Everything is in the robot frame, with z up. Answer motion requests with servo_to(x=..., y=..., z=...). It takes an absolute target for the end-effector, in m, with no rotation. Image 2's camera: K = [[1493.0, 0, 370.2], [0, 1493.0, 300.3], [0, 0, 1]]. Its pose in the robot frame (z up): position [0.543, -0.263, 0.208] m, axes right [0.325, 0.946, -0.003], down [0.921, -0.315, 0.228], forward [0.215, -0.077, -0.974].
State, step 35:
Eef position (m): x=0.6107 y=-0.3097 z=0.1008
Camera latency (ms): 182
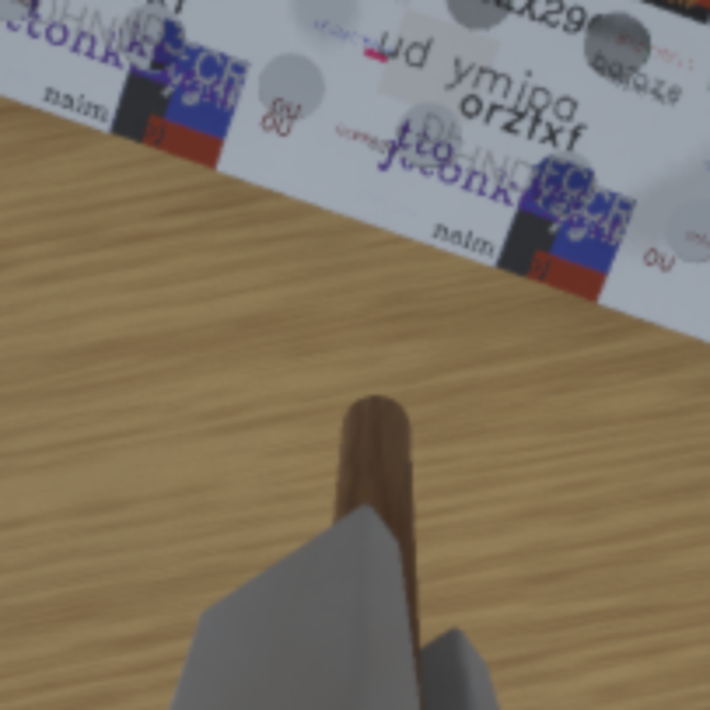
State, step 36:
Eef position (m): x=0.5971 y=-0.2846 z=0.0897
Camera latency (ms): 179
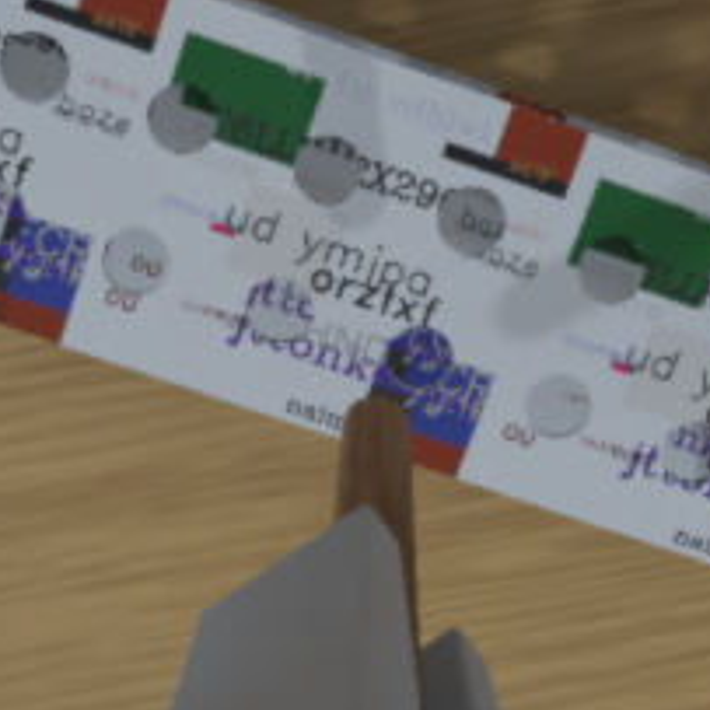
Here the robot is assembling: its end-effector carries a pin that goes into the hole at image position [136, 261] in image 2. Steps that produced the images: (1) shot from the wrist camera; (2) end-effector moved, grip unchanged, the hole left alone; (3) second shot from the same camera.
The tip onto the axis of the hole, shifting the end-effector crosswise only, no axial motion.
servo_to(x=0.5703, y=-0.3076, z=0.0897)
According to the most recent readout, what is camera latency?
179 ms
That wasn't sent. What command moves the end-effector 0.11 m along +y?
servo_to(x=0.5971, y=-0.1746, z=0.0897)
